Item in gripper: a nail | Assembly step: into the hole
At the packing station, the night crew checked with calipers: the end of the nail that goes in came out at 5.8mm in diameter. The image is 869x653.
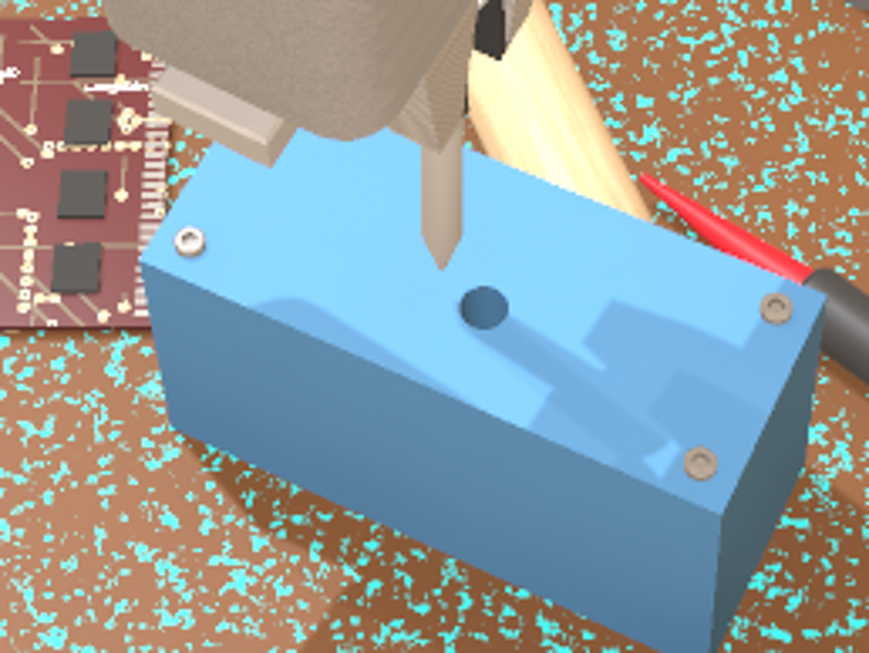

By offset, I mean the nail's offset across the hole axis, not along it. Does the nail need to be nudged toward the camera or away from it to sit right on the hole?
Toward it
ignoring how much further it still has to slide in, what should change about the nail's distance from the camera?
make it closer
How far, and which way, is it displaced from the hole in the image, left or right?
6 mm left
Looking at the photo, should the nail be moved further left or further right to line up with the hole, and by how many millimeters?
Further right, 6 mm
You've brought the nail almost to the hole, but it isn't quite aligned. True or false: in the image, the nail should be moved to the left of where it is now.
False
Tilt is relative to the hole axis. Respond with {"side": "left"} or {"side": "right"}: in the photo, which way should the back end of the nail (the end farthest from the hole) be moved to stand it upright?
{"side": "left"}
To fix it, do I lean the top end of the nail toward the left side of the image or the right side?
Left side
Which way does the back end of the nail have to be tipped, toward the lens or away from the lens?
Toward the lens
